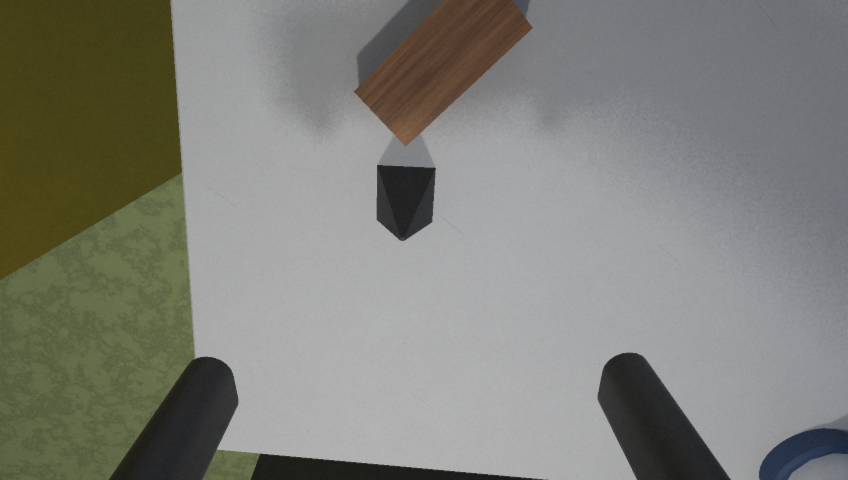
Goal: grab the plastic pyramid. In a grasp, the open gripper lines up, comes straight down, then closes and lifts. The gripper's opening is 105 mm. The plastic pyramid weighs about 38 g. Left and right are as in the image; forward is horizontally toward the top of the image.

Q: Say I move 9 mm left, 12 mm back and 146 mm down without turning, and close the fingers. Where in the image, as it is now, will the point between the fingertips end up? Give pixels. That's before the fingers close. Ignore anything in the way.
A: [402, 229]

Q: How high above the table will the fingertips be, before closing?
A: 54 mm

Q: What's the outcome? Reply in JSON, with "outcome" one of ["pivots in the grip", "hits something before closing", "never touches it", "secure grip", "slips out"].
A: {"outcome": "secure grip"}

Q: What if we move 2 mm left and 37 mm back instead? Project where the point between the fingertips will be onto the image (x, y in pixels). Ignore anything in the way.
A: [411, 474]

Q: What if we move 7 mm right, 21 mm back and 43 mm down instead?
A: [435, 352]
